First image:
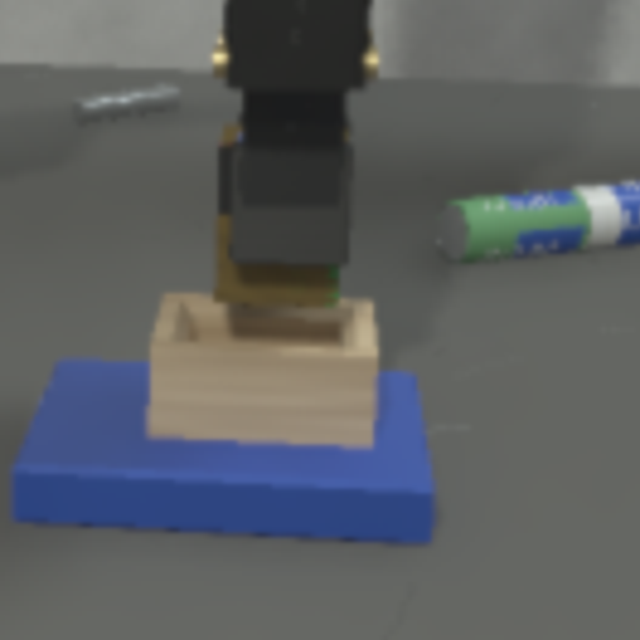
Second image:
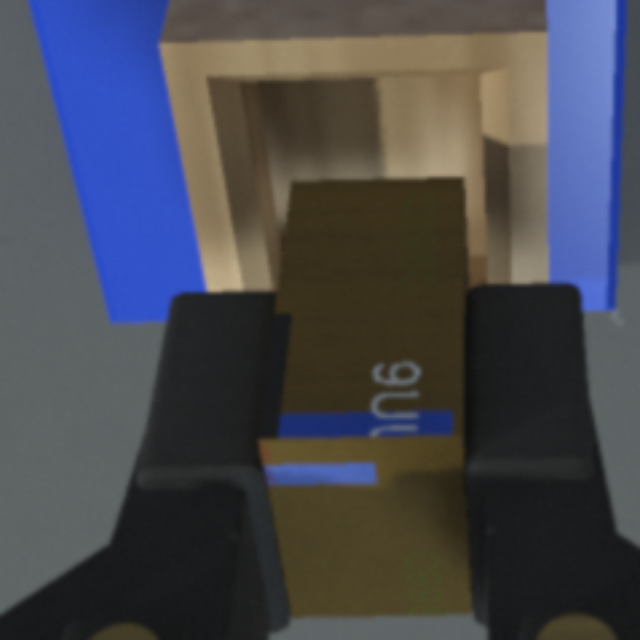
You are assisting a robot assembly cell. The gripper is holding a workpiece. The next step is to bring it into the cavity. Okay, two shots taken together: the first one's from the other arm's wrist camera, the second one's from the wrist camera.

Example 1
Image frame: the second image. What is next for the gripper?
It's lined up and straight, so guide it straight in.
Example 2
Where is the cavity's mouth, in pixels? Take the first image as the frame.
[265, 323]
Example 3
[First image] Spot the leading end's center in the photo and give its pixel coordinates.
[276, 293]
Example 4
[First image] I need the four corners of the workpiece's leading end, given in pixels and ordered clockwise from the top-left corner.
[218, 278], [336, 284], [337, 308], [214, 303]
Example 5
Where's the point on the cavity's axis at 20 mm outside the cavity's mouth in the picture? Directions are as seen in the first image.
[269, 199]
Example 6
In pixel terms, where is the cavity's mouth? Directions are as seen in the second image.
[370, 219]
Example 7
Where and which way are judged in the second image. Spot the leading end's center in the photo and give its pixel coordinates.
[386, 272]
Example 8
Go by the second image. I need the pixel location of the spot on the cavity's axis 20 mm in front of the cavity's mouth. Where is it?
[358, 405]
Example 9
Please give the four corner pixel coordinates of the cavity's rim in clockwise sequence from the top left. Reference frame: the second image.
[236, 97], [480, 90], [489, 326], [274, 331]
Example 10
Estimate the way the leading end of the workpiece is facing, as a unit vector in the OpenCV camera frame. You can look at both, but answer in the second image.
[0.00, -0.68, 0.73]
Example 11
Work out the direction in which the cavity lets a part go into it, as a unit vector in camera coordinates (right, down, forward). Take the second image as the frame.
[0.00, -0.68, 0.74]
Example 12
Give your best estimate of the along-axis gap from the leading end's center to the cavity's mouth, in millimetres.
4.5
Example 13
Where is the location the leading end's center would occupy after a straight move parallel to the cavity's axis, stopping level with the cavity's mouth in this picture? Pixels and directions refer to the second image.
[388, 233]
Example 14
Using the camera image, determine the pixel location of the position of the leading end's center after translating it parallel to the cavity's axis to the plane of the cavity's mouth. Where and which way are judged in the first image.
[275, 320]
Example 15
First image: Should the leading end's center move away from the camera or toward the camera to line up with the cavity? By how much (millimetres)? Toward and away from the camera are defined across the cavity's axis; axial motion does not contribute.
1.3 mm toward
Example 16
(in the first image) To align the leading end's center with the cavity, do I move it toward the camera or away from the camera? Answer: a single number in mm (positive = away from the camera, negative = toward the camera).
-1.3
